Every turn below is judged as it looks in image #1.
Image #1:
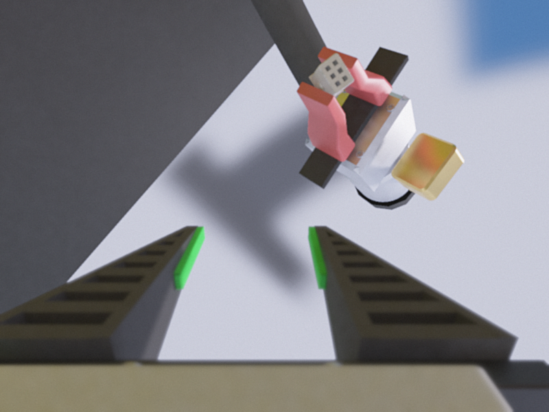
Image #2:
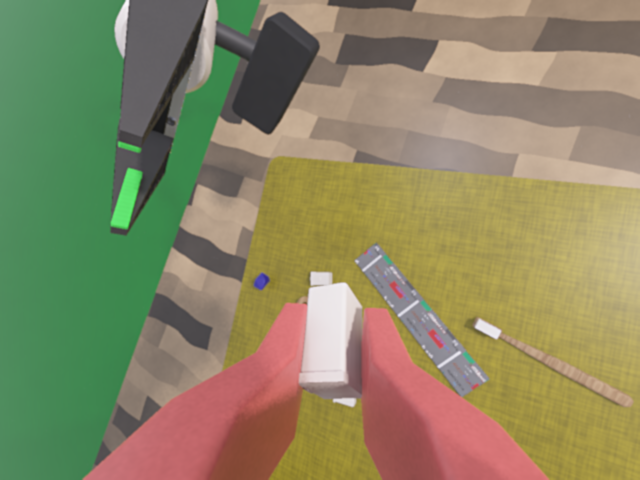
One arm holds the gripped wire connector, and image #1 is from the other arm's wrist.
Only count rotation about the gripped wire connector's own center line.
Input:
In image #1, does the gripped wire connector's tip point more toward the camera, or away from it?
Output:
Toward
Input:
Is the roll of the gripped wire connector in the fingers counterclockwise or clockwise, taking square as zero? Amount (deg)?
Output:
Clockwise, 22°
